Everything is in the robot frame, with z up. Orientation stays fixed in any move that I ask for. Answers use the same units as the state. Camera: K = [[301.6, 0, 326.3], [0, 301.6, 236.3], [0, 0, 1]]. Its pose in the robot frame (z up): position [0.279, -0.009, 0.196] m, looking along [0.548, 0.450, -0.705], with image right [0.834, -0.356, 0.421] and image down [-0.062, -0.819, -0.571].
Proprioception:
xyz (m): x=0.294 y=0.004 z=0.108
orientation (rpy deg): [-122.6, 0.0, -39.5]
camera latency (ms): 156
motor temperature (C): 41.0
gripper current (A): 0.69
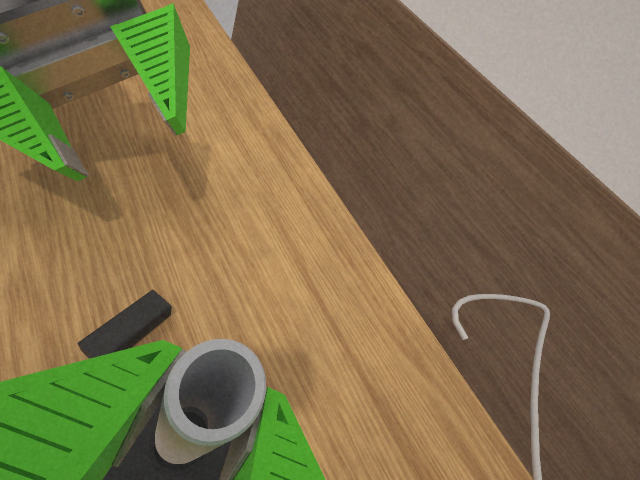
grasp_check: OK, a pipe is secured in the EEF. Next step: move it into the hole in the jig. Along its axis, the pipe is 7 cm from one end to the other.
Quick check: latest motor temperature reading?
41.0 C
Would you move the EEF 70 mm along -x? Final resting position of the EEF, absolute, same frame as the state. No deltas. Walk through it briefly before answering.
Now at x=0.294 y=0.004 z=0.108
Move by x=-0.070 y=0.000 z=0.000
x: 0.294 - 0.070 = 0.224
y: 0.004 + 0.000 = 0.004
z: 0.108 + 0.000 = 0.108
Final answer: x=0.224 y=0.004 z=0.108
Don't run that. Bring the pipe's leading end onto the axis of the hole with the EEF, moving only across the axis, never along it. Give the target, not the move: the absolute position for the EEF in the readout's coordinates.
x=0.295 y=0.003 z=0.108
